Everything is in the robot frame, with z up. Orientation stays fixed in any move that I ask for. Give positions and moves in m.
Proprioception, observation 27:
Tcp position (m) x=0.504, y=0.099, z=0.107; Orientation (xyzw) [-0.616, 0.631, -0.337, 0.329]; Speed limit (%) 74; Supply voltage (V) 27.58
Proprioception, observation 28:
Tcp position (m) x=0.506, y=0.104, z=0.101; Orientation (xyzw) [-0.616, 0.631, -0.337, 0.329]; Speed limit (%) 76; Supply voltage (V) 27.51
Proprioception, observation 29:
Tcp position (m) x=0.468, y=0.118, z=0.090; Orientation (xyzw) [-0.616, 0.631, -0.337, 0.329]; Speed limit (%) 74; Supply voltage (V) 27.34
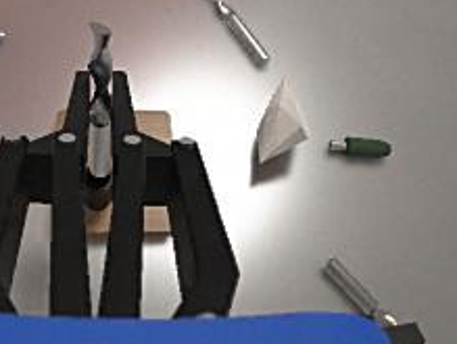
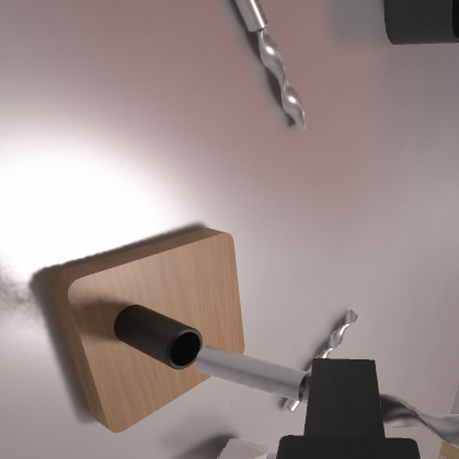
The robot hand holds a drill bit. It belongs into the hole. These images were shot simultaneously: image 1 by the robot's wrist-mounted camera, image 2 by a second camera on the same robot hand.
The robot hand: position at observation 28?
x=0.506, y=0.104, z=0.101
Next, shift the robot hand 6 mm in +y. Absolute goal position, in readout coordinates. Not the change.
x=0.468, y=0.124, z=0.090
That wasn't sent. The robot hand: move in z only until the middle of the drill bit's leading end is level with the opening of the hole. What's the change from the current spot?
x=0.000, y=0.000, z=-0.007
